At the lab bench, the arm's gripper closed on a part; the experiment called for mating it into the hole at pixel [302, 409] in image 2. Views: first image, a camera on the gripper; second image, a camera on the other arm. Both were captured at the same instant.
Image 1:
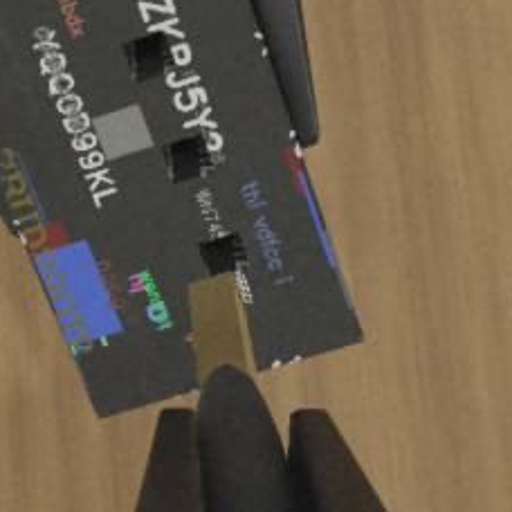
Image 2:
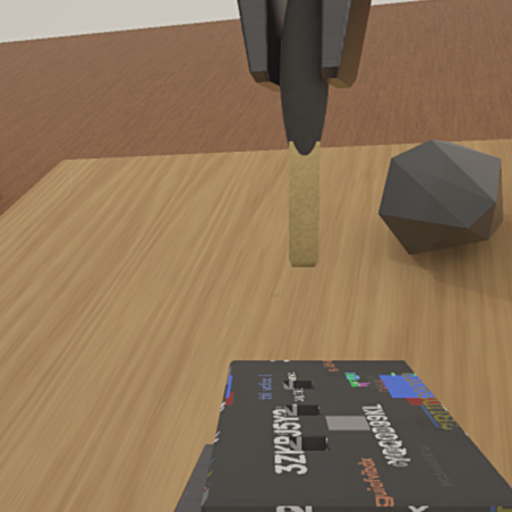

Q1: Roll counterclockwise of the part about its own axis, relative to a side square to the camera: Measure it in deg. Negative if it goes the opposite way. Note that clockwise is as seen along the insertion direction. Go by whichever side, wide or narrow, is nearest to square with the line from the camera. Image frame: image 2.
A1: +3

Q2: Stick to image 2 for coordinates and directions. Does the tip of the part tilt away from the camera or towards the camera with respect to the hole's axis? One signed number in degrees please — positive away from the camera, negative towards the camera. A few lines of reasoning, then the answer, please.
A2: If it were straight, the part would be seen about 84° from end-on
It's seen about 84° from end-on
Its back end leans 84 - 84 = 0°
Final answer: 0

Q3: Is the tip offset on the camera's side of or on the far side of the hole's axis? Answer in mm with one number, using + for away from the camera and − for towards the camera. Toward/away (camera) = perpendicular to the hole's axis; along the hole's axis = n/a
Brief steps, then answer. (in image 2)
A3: Image 2: tip at [302, 266], hole at [302, 409]
Image 1: tip at [215, 291], hole at [188, 159]
Let g be the gap along the axis, d the offset away from image 2's camera, and s the offset to the right in image 2
s ≈ -0.1 mm
In image 2 it looks 21.4 mm out along the axis: 0.95 g + 0.32 d = 21.4
In image 1 it looks 13.4 mm out along the axis: 0.41 g + 0.9 d + 0.13 s = 13.4
Solving: g = 20.7 mm, d = 5.5 mm
Final answer: +5.5

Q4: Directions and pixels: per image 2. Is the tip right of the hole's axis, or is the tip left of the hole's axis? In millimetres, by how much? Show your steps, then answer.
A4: Tip at [302, 266], hole at [302, 409]
Gap along the axis ≈ 20.7 mm
Pushed straight in, it lands at [301, 398]
Its miss has a component of 1.0 px left
Scale that way ≈ 6.62 px/mm
Offset = 1.0 / 6.62 = 0.2 mm
Final answer: 0.2 mm left

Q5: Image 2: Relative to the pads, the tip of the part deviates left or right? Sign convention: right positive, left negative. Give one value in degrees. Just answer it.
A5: 0

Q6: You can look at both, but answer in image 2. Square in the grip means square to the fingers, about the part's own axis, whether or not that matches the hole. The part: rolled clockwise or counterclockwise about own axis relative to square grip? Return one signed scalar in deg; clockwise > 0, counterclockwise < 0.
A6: -20
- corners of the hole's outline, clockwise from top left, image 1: [160, 147], [201, 133], [215, 171], [174, 184]
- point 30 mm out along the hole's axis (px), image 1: [206, 293]
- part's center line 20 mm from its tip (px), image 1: [233, 410]
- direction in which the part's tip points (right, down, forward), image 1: [0.04, -0.33, 0.94]
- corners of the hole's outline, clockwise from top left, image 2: [285, 404], [318, 404], [320, 415], [286, 415]
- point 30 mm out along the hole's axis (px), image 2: [304, 205]
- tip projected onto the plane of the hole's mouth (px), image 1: [201, 199]

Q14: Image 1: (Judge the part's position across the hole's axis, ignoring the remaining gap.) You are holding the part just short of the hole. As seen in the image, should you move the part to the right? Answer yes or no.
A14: No

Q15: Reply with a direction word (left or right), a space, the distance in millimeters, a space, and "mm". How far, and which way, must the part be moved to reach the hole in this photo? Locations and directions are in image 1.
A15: left 0.9 mm
